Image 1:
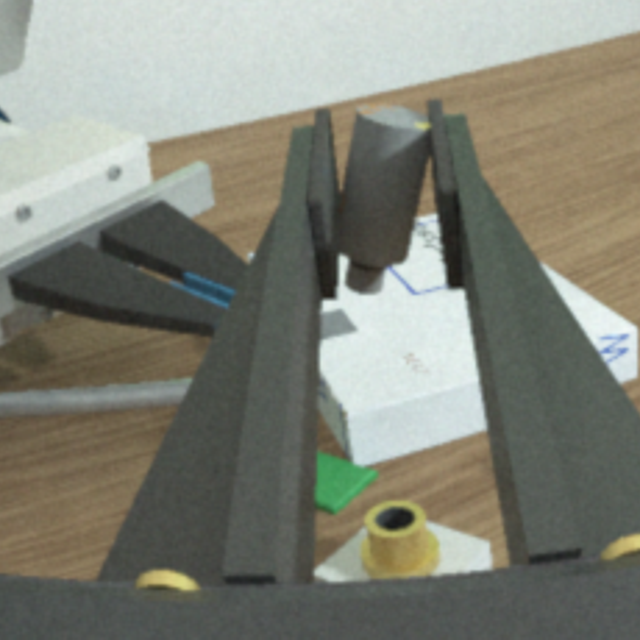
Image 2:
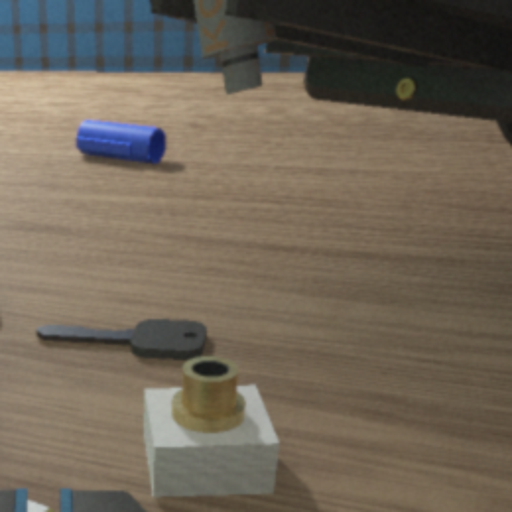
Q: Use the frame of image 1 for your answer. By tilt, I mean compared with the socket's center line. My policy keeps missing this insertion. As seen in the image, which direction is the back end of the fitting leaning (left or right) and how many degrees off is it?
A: Right, 16 degrees
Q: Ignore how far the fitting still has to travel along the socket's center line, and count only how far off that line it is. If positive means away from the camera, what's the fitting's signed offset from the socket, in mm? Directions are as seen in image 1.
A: -4 mm
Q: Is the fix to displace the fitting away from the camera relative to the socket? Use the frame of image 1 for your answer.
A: Yes
